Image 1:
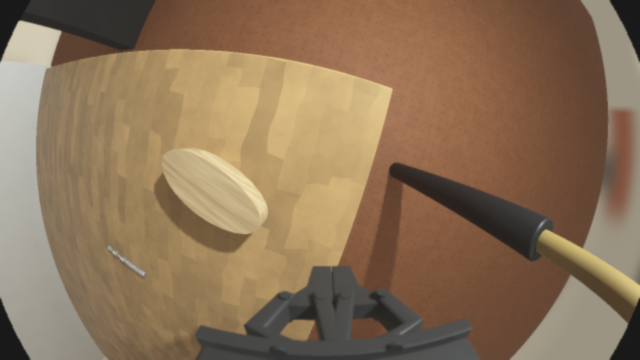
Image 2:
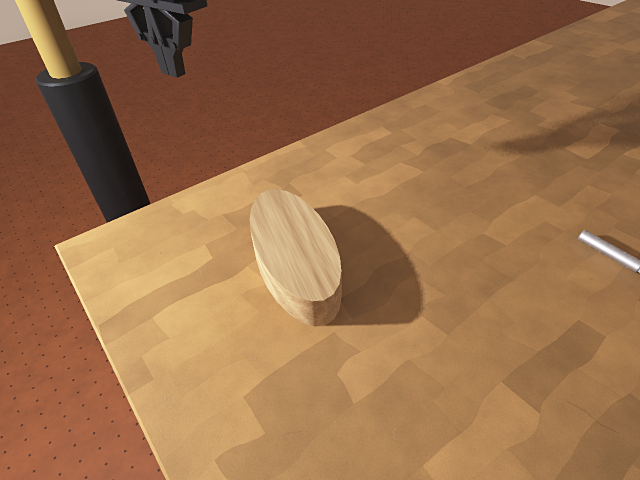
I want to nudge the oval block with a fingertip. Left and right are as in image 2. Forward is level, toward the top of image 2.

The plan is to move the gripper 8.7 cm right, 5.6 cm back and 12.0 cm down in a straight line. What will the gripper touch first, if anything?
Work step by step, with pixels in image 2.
Path of the gripper's tip: [173, 73] to [287, 224]
Height above the table: 13.3 cm to 1.3 cm
After 13.6 cm, a finger hits the oval block at [277, 210].
Answer: The oval block
